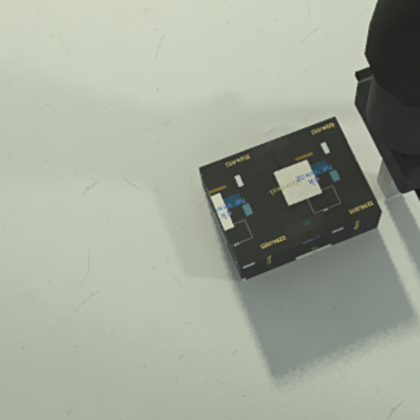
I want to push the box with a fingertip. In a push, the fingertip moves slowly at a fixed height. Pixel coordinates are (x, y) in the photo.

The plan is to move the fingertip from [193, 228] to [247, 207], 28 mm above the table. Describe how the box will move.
It slides along with almost no turn.

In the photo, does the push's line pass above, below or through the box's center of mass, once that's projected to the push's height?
Through it
